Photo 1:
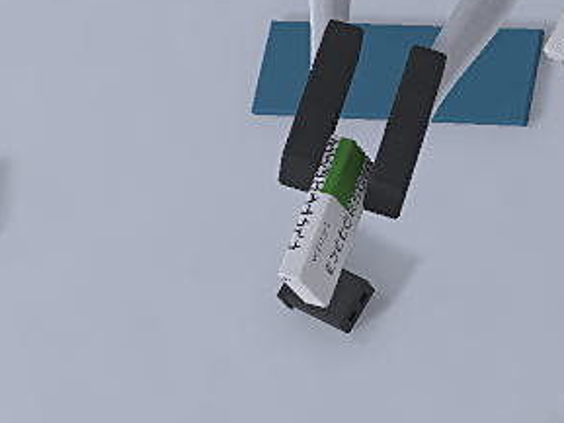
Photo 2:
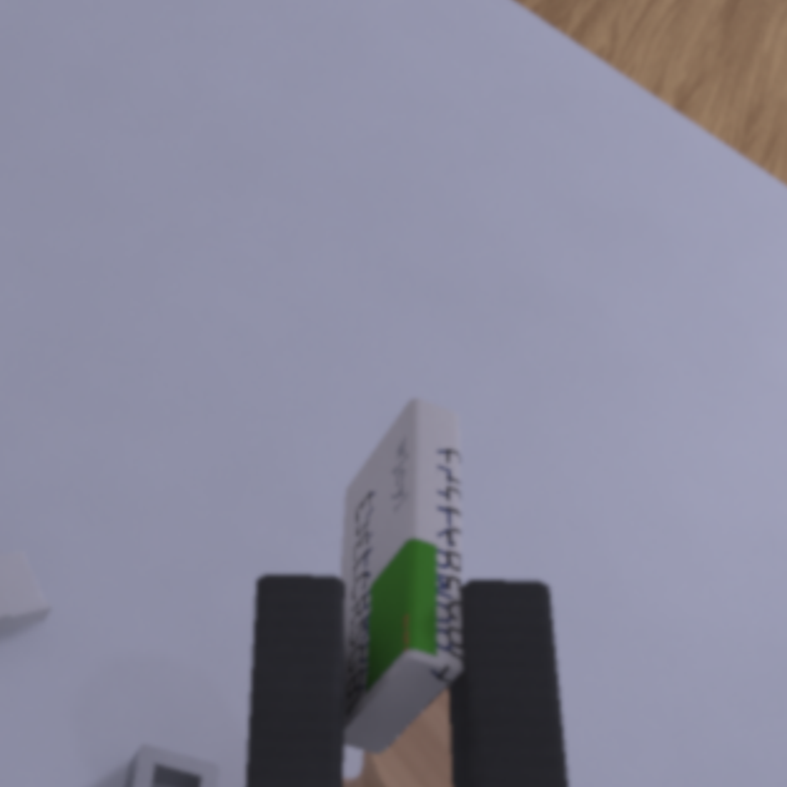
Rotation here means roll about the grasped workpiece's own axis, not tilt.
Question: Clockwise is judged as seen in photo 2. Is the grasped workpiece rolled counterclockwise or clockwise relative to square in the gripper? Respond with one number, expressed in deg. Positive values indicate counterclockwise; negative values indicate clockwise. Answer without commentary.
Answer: -23
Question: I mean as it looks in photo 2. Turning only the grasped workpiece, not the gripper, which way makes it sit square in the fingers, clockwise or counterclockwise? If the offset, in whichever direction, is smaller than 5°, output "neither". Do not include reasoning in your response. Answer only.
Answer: Counterclockwise
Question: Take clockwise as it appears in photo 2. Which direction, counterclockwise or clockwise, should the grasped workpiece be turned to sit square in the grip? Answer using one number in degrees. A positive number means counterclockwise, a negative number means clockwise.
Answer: 23
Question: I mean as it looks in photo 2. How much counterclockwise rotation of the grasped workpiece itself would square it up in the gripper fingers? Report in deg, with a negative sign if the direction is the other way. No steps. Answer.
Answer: 23
